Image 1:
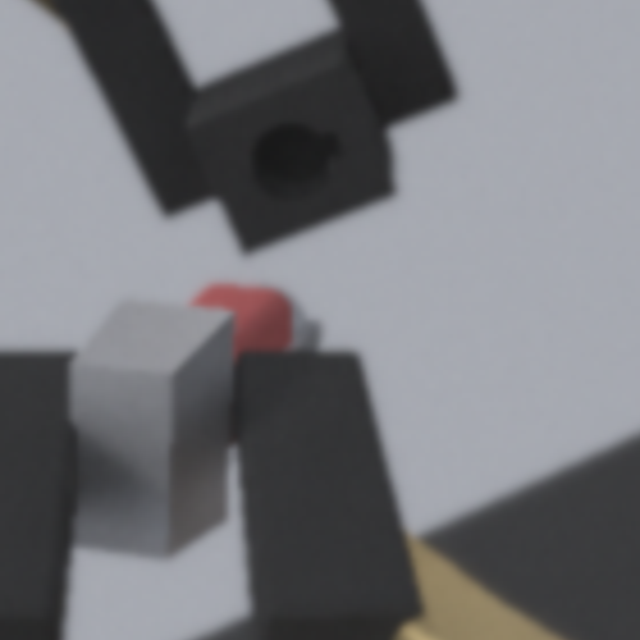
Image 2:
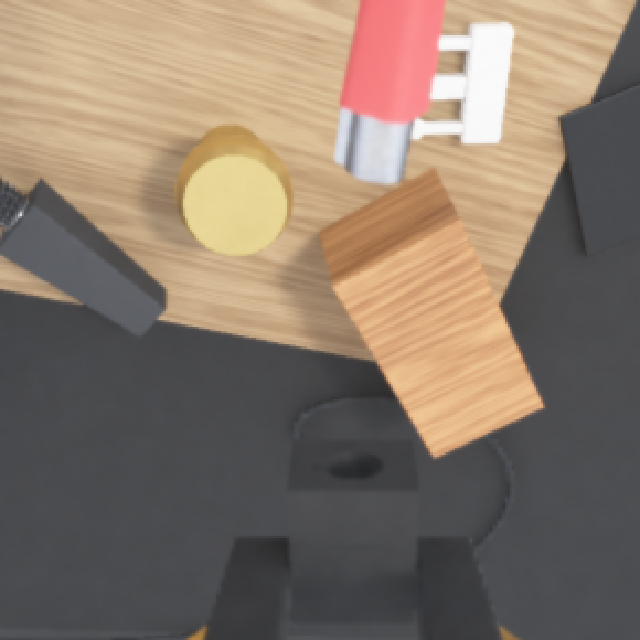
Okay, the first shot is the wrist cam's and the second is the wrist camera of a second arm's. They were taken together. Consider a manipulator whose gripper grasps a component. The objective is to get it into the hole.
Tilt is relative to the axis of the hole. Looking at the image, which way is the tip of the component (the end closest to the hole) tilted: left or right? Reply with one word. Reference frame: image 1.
right
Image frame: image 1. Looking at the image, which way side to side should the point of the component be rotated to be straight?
Left
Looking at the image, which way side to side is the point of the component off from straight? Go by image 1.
Right
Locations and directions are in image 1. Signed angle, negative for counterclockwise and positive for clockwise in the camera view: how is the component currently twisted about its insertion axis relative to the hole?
25°
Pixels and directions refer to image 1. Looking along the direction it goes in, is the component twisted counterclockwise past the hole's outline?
No.
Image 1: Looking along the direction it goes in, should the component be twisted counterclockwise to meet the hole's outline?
Yes.
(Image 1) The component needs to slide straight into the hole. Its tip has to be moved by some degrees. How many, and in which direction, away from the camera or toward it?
4 degrees, toward the camera.
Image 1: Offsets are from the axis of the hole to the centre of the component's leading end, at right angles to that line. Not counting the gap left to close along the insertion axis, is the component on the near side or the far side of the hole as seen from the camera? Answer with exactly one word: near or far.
far
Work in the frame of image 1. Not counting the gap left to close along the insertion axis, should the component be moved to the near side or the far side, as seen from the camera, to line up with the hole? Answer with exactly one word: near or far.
near
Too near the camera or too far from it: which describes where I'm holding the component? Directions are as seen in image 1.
Too far from it.
